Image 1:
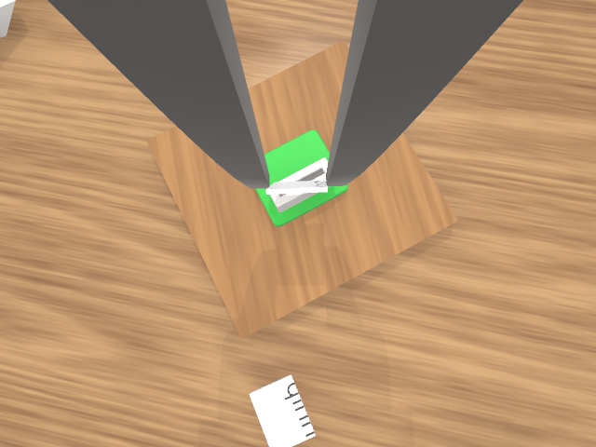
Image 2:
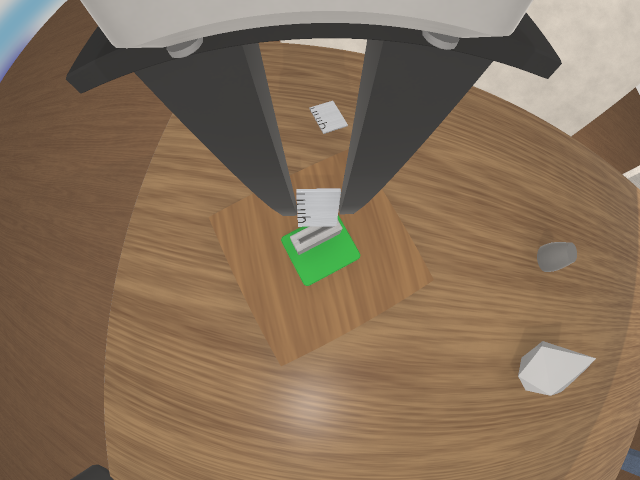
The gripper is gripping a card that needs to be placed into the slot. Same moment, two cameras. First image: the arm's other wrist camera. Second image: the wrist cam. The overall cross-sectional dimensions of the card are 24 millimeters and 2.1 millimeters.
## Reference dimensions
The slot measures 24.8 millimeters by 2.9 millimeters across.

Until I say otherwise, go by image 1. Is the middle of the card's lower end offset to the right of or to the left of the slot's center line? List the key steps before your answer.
Bottom at [299, 183], slot at [301, 181]
Gap along the axis ≈ 7.1 mm
Pushed straight in, it lands at [300, 187]
Its miss has a component of 1.5 px to the left
Scale that way ≈ 2.02 px/mm
Offset = 1.5 / 2.02 = 0.7 mm
So: left

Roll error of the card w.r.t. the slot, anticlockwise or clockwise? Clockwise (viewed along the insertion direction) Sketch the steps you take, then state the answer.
Across its bottom, its midline runs from [274, 184] to [325, 182]
Matched to the slot, that would run from [277, 195] to [322, 171]
So it's rolled about 26° clockwise
So: clockwise

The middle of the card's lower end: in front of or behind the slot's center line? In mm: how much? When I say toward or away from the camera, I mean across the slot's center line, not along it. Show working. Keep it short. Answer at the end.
Image 1: bottom at [299, 183], slot at [301, 181]
Image 2: bottom at [317, 225], slot at [316, 232]
Let g be the gap along the axis, d the offset away from image 1's camera, and s the offset to the right in image 1
s ≈ -0.8 mm
In image 1 it looks -0.7 mm out along the axis: 0.29 g + 0.96 d + 0.01 s = -0.7
In image 2 it looks 4.5 mm out along the axis: 0.23 g - 0.95 d - 0.19 s = 4.5
Solving: g = 7.1 mm, d = -2.9 mm
So: in front, 2.9 mm

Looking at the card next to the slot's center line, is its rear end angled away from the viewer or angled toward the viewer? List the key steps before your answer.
Bottom at [299, 183]
30 mm back along its center line: [296, 190]
If it were straight, that would be at [296, 161]
The difference has a component of 26.7 px toward the viewer
At about 2.44 px/mm, that's 26.7 / 2.44 = 10.9 mm
Its rear end leans asin(10.9 / 30) = 21° that way, so its bottom points away from the viewer
So: toward
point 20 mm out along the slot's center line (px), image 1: [299, 168]
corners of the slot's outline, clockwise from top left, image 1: [277, 190], [321, 167], [324, 172], [280, 196]
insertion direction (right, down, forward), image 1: [0.04, 0.18, 0.98]
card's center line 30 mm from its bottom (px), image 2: [318, 192]
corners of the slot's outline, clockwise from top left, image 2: [298, 239], [331, 222], [334, 225], [300, 243]
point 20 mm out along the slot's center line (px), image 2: [317, 224]
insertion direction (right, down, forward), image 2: [-0.03, 0.20, 0.98]
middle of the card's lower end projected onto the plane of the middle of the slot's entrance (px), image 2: [317, 228]
